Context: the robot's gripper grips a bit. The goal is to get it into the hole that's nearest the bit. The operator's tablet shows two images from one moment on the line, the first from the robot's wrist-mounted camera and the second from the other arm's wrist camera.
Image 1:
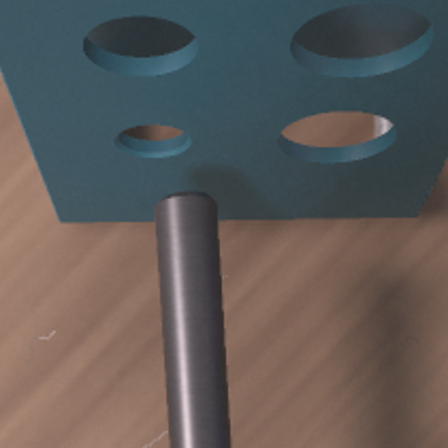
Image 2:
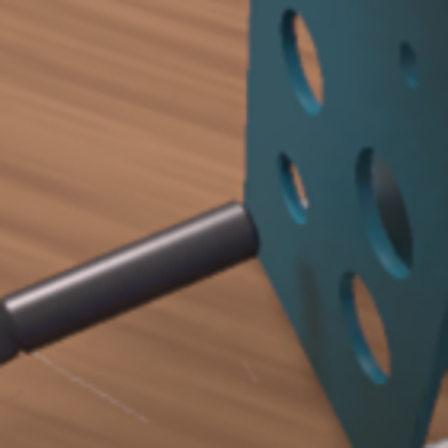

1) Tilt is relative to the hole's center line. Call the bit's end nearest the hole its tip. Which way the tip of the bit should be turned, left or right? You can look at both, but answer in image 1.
It should be turned to the right.

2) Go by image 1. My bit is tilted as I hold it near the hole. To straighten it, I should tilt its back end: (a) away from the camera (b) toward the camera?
b

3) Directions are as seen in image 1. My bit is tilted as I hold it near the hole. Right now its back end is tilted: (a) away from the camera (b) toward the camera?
a

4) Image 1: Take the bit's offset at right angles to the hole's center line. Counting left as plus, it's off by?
-4.4 mm

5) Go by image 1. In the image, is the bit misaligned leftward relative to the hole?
No

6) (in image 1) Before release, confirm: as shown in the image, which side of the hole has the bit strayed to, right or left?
Right
